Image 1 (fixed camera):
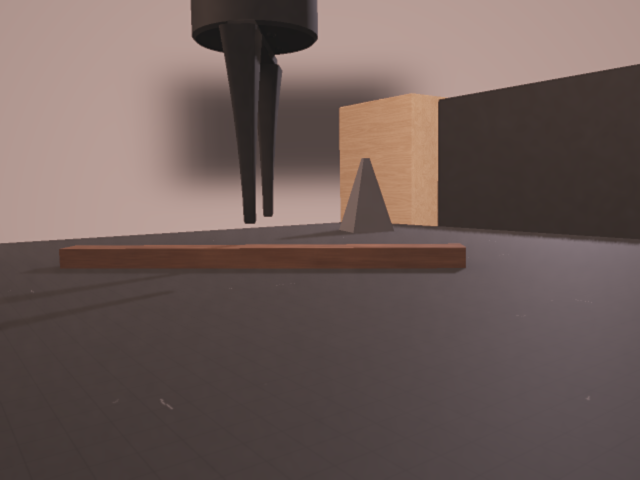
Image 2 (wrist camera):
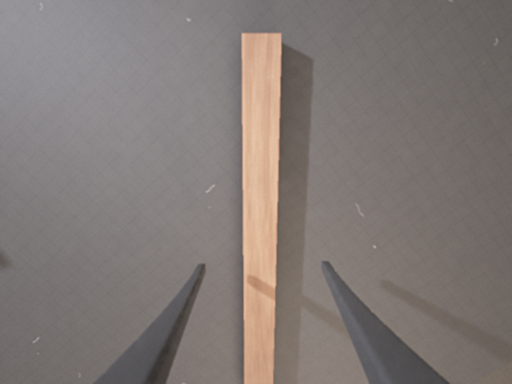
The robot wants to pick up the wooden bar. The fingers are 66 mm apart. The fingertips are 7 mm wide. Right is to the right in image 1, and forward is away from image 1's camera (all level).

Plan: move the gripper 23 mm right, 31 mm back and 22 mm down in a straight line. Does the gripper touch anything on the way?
Yes.
